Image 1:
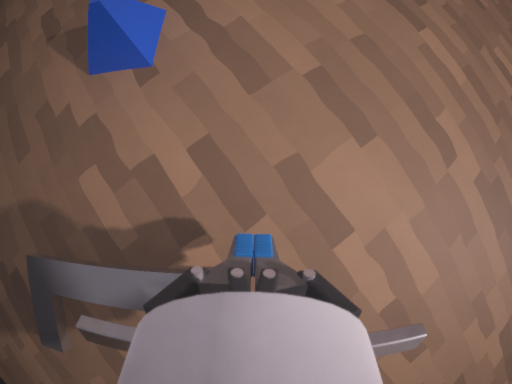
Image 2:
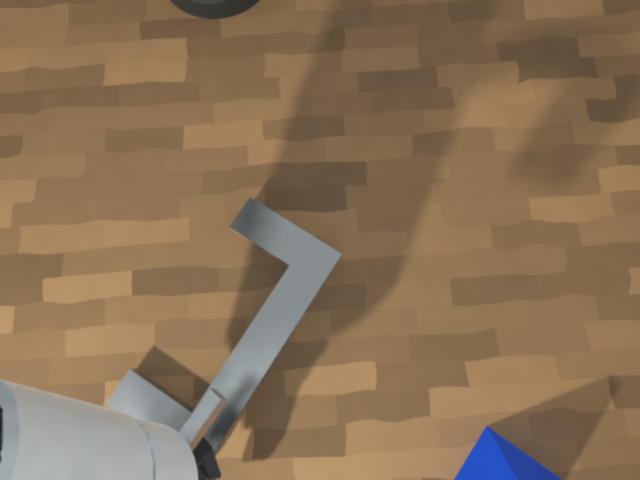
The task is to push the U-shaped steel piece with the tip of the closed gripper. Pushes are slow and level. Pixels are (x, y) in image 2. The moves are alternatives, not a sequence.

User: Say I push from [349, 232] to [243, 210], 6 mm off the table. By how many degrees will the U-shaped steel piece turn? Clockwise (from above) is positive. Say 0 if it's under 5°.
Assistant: -15

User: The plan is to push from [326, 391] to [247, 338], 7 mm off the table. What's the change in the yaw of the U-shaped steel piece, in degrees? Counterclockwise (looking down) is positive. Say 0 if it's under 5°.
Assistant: 0

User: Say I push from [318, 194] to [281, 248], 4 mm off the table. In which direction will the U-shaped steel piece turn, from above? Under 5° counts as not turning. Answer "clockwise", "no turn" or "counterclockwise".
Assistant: no turn

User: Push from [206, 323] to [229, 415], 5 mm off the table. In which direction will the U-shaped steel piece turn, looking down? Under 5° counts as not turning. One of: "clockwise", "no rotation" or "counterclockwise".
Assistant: counterclockwise

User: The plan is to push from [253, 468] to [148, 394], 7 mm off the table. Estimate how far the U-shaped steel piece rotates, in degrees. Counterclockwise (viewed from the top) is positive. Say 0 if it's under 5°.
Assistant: -32

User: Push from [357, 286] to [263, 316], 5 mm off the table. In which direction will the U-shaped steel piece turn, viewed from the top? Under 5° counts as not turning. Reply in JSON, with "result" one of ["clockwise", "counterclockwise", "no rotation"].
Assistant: {"result": "counterclockwise"}
